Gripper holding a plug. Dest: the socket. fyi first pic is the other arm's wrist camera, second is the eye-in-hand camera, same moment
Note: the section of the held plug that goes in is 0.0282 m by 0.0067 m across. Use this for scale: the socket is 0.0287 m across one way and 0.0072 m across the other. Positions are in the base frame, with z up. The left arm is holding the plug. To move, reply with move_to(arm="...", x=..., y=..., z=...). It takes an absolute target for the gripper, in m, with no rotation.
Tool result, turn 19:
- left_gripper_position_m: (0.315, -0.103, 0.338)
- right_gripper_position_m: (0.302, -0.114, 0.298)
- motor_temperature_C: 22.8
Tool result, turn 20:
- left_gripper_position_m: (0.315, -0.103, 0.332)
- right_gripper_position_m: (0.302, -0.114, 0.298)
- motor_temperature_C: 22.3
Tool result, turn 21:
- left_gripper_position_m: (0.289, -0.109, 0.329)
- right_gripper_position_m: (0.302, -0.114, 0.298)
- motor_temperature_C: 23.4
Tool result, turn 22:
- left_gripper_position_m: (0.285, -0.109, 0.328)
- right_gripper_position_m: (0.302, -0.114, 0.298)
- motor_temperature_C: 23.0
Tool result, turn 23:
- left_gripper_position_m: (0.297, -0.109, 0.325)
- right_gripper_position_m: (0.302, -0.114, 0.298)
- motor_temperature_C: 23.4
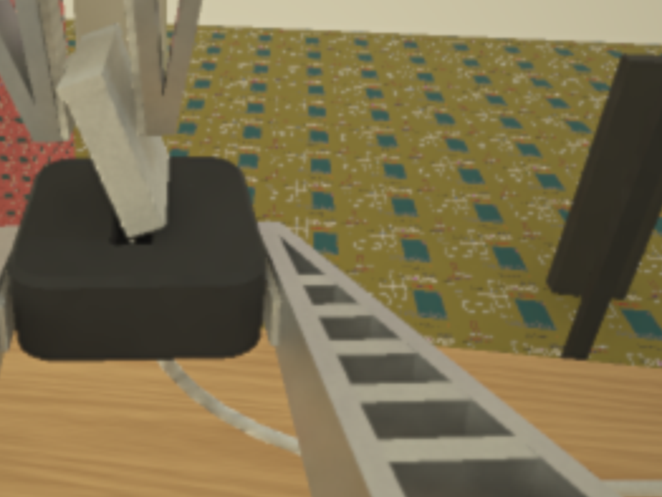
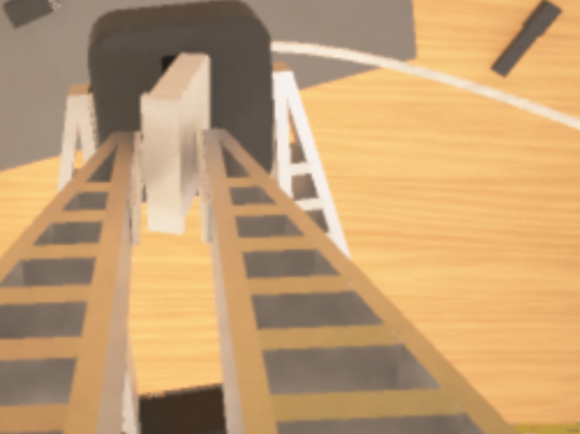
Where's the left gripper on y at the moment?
-0.109
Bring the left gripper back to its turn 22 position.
move_to(arm="left", x=0.285, y=-0.109, z=0.328)
